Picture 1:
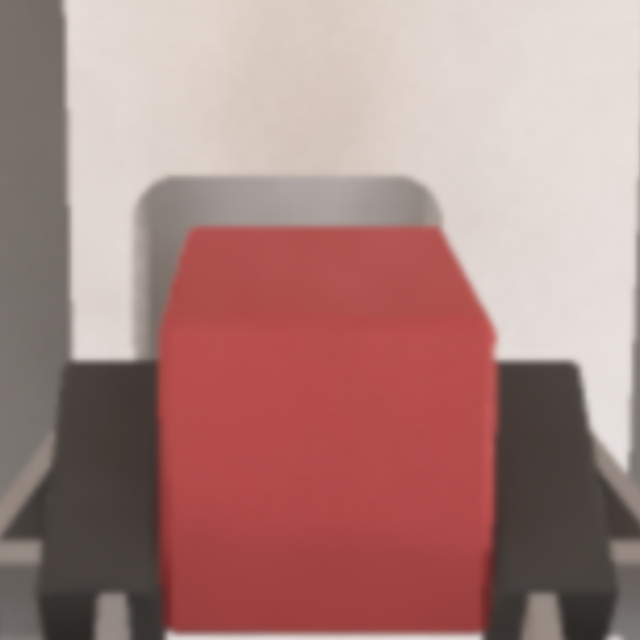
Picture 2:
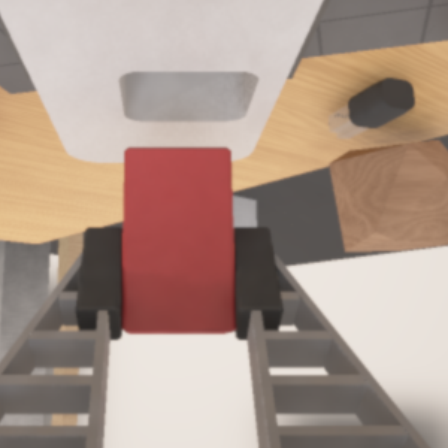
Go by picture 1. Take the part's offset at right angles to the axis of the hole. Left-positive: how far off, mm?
-2 mm

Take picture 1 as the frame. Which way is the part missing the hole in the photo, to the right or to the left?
It's missing it to the right.

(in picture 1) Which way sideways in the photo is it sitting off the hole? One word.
right

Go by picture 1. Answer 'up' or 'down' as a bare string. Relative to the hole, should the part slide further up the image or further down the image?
down

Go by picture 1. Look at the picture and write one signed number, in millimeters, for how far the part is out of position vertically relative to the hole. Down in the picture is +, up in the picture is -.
-1 mm
